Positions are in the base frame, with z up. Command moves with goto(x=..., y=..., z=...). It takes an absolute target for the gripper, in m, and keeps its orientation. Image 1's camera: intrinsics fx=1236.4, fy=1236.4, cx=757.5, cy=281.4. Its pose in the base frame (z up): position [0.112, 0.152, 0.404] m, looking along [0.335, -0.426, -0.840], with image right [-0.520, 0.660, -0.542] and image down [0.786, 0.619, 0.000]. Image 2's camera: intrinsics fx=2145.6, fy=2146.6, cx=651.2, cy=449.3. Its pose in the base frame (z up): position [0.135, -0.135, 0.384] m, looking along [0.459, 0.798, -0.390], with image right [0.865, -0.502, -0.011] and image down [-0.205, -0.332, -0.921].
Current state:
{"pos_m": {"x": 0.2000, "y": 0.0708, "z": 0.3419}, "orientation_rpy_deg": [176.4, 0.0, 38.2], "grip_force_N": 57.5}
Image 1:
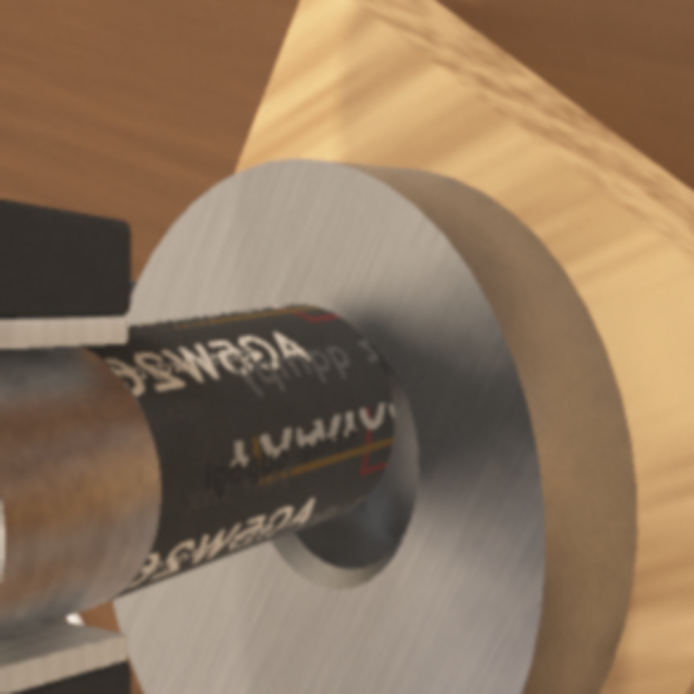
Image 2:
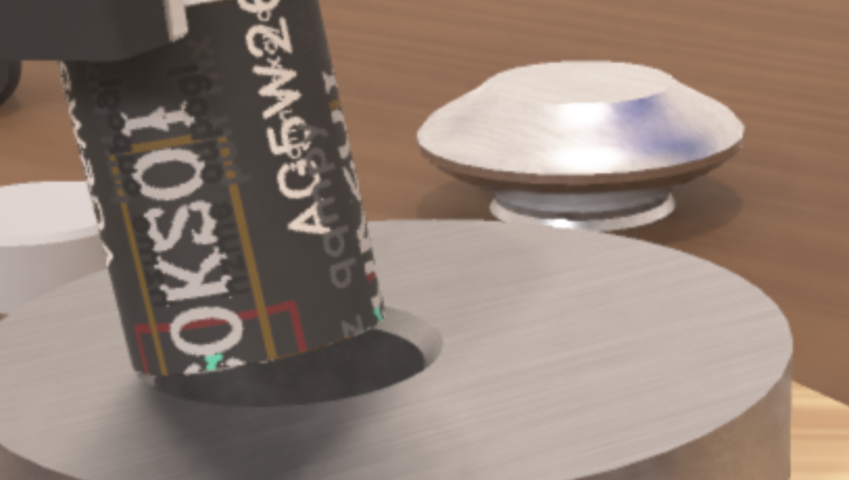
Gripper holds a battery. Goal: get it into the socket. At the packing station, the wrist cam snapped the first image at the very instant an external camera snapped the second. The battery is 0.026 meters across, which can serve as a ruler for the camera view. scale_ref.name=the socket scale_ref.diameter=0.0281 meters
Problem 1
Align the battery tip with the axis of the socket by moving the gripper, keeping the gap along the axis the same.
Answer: goto(x=0.2043, y=0.0746, z=0.3419)

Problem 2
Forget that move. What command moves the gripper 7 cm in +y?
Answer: goto(x=0.2000, y=0.1408, z=0.3419)
